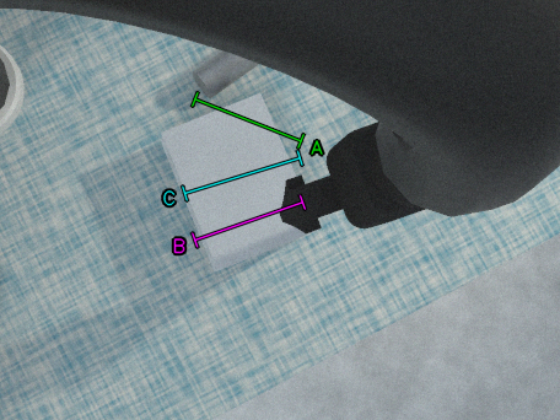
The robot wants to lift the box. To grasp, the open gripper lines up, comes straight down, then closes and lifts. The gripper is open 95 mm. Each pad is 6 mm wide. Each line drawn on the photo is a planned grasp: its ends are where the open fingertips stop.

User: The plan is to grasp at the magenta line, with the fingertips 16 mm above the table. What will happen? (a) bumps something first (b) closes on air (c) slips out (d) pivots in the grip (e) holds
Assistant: e
